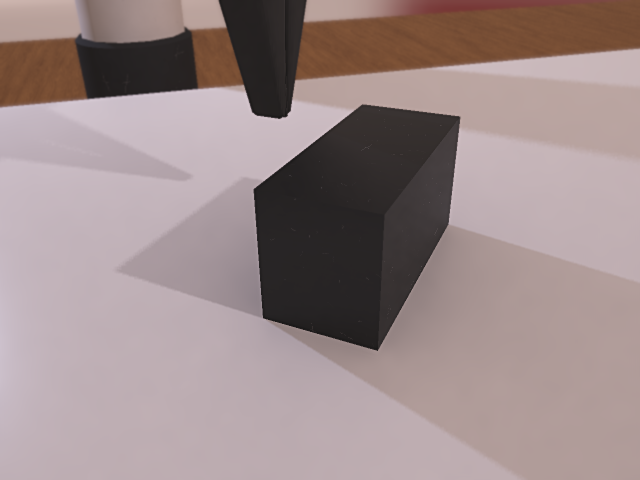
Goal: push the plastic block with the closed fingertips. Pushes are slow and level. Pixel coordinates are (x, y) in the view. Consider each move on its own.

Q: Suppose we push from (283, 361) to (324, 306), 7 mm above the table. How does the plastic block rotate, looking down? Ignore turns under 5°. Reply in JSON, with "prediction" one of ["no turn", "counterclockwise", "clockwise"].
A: {"prediction": "no turn"}

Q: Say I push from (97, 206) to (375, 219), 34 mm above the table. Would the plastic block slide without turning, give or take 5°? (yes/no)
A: no

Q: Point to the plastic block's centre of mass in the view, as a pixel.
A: (369, 209)

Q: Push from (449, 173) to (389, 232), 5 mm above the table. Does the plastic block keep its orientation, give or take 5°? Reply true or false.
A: true

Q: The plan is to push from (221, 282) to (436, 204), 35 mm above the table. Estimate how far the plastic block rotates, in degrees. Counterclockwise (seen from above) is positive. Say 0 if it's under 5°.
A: 26

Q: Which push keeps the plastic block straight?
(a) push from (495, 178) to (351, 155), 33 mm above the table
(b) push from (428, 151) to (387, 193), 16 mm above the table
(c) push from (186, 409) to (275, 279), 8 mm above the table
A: (b)

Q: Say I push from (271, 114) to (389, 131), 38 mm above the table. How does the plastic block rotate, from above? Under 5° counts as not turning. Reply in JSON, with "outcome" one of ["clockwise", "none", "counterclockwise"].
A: {"outcome": "clockwise"}

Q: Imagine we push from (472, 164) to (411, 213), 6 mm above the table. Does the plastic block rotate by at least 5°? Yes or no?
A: No

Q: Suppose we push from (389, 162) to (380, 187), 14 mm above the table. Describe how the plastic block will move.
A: It slides along with almost no turn.

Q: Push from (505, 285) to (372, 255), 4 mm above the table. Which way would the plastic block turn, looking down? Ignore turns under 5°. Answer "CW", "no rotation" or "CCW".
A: no rotation
